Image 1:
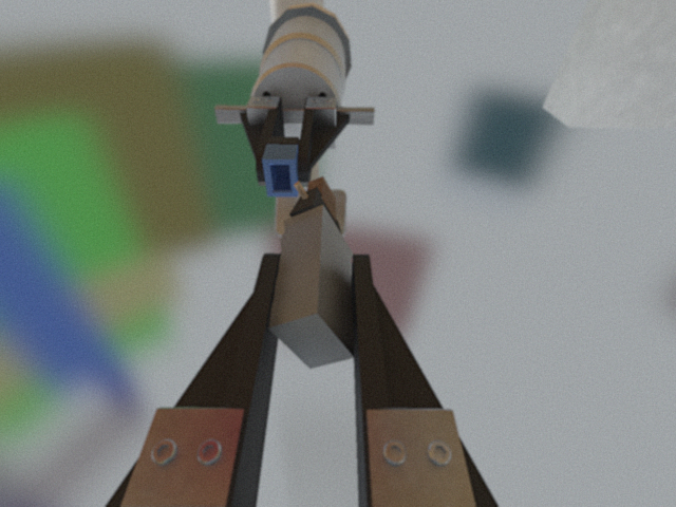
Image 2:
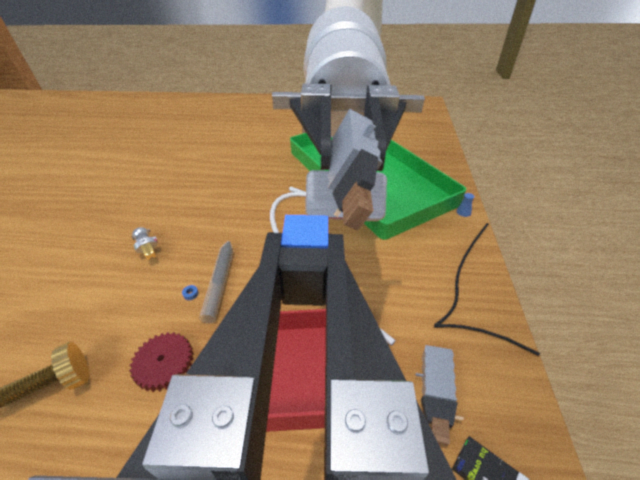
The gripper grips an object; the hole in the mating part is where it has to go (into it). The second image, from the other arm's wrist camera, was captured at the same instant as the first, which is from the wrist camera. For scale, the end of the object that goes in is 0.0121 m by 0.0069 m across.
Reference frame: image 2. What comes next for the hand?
Twist the object 26° clockwise, as seen from its back end. Shift the object 20 mm left and 6 mm toward the camera. Then push it straight in.

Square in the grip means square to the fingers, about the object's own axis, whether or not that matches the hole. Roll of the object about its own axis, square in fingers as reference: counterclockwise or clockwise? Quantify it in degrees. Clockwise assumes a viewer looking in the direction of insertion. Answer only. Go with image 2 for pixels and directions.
26° counterclockwise

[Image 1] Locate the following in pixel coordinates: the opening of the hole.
(280, 178)

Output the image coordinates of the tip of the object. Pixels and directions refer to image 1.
(322, 189)

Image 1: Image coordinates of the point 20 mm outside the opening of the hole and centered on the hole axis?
(275, 203)

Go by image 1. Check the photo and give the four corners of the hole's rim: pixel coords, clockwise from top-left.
(269, 165), (288, 165), (291, 191), (273, 191)

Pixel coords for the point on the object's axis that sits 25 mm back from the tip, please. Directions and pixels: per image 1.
(320, 226)

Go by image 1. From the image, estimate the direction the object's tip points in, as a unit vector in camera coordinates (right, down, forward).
[0.00, -0.68, 0.73]

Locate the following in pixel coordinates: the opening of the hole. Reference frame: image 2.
(307, 236)

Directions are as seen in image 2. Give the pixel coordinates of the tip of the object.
(358, 218)

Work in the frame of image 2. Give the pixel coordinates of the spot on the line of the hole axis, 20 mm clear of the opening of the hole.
(309, 202)

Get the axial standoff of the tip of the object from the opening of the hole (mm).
16

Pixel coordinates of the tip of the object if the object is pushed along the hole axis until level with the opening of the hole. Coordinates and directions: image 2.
(360, 247)

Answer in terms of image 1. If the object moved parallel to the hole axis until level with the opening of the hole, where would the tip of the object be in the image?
(323, 170)

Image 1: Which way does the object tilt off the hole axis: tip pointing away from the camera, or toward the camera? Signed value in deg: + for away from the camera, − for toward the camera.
0
